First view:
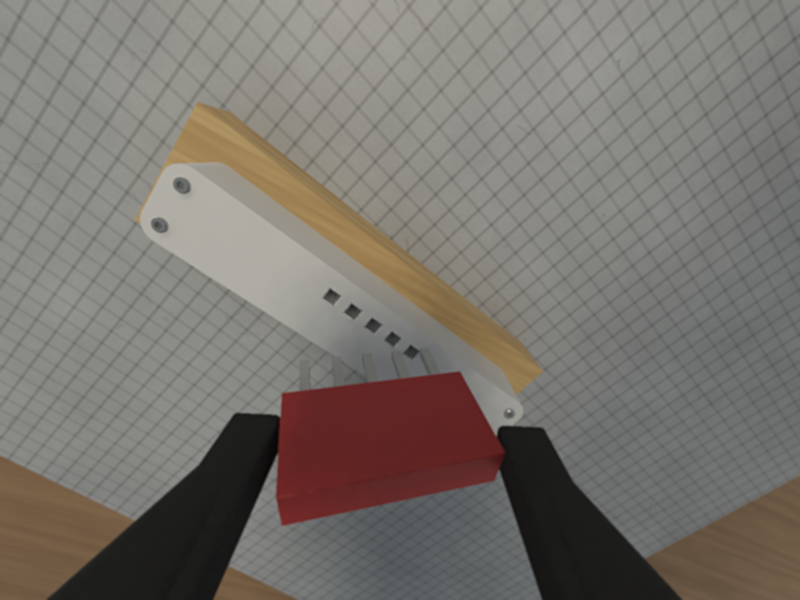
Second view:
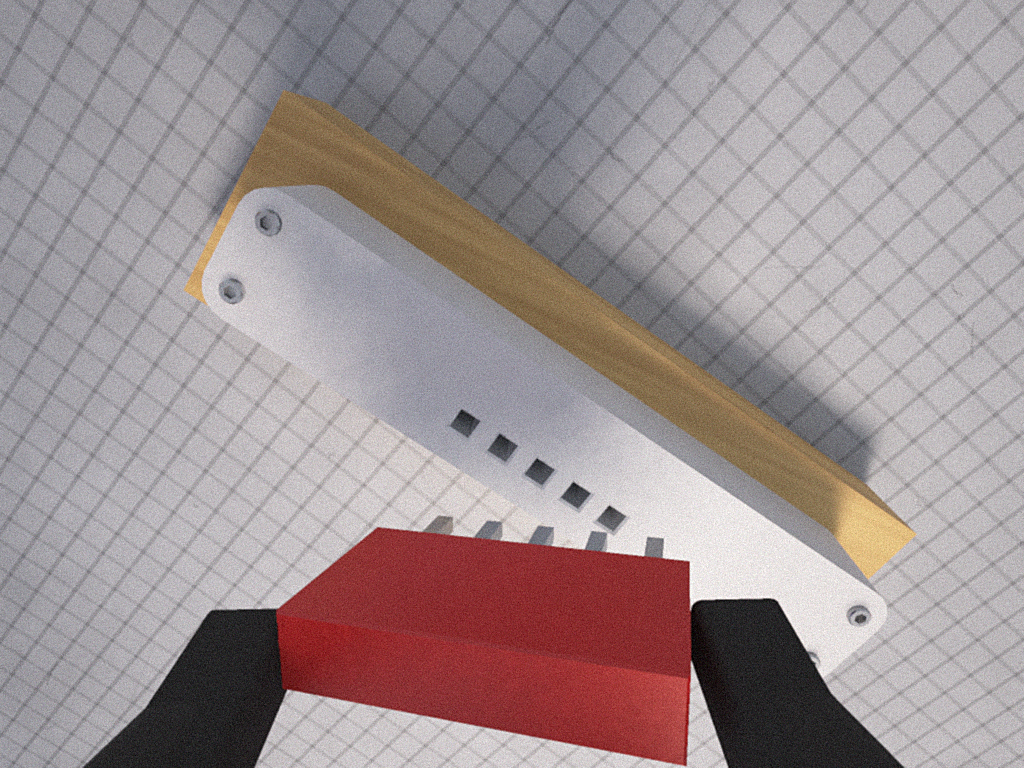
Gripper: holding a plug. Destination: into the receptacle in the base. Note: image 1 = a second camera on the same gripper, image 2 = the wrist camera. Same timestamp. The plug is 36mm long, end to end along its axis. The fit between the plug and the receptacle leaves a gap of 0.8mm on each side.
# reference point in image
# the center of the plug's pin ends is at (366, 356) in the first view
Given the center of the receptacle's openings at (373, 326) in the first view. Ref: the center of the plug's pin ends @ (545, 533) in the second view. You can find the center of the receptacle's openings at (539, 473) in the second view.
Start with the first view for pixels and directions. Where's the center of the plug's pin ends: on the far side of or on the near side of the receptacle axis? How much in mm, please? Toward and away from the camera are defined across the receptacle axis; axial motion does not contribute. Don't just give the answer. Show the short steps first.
The first view: leading end at (366, 356), receptacle at (373, 326)
The second view: leading end at (545, 533), receptacle at (539, 473)
Let g be the gap along the axis, d the offset away from the first view's camera, and s the offset to the right in the first view
s ≈ -1.2 mm
In the first view it looks 8.2 mm out along the axis: 0.46 g + 0.89 d + 0.01 s = 8.2
In the second view it looks 9.0 mm out along the axis: 0.45 g - 0.89 d = 9.0
Solving: g = 18.9 mm, d = -0.5 mm
So: 0.5 mm to the near side

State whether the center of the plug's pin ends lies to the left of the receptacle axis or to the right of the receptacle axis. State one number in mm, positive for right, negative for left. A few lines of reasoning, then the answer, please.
Leading end at (366, 356), receptacle at (373, 326)
Gap along the axis ≈ 18.9 mm
Pushed straight in, it lands at (369, 324)
Its miss has a component of 3.9 px left
Scale that way ≈ 3.15 px/mm
Offset = 3.9 / 3.15 = 1.2 mm
So: -1.2

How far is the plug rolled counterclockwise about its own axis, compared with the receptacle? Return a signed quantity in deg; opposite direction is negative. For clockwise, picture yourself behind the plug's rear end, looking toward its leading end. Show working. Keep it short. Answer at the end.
Across its leading end, its midline runs from (299, 363) to (427, 350)
Matched to the receptacle, that would run from (310, 330) to (412, 378)
So it's rolled about 36° counterclockwise
So: 36

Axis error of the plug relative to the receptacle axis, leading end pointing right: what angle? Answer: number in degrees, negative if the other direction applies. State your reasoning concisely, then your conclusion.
Leading end at (366, 356)
30 mm back along its center line: (391, 458)
If it were straight, that would be at (359, 443)
The difference has a component of 33.6 px right
At about 5.25 px/mm, that's 33.6 / 5.25 = 6.4 mm
Its rear end leans asin(6.4 / 30) = 12° that way, so its leading end points left
So: -12

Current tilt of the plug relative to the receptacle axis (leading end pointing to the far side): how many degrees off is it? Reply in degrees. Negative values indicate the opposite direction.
-9

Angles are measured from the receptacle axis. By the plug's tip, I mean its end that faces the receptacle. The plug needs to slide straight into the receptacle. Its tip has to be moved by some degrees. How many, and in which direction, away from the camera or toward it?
9 degrees, away from the camera.
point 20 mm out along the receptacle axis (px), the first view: (371, 360)
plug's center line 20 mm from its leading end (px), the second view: (510, 599)
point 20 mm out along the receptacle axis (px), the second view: (537, 534)
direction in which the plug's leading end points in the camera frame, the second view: [0.26, -0.17, 0.95]
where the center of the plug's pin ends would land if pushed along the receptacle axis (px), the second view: (546, 475)
